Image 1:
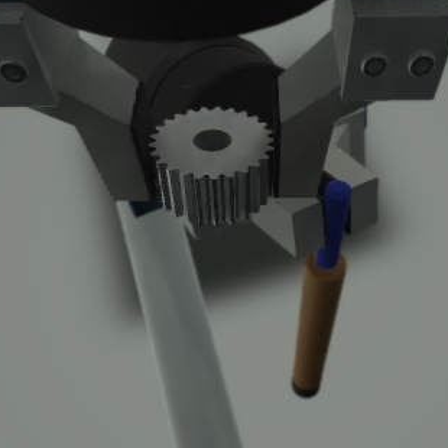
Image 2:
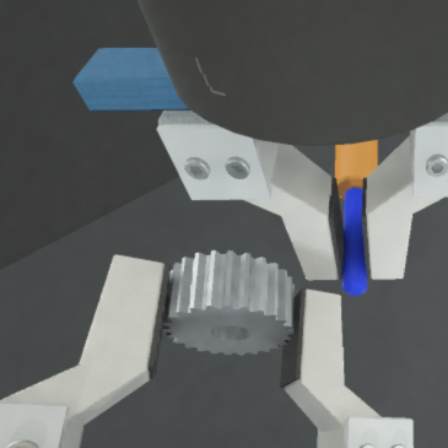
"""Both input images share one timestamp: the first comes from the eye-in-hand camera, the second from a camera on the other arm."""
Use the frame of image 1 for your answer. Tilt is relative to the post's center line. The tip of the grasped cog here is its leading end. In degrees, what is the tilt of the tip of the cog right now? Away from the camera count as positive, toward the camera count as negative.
-6.9°
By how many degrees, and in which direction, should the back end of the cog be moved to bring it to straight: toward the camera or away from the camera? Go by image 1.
6.9°, toward the camera
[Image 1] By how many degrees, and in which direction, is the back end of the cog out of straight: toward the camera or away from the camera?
6.9°, away from the camera
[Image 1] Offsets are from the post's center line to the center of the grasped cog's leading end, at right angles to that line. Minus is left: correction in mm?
31 mm
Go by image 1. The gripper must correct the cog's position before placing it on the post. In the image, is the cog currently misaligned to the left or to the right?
To the left
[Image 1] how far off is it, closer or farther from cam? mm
closer, 4 mm
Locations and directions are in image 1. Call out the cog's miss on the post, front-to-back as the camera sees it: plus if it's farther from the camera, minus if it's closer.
-4 mm
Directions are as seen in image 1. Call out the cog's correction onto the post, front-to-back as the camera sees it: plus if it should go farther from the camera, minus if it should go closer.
+4 mm
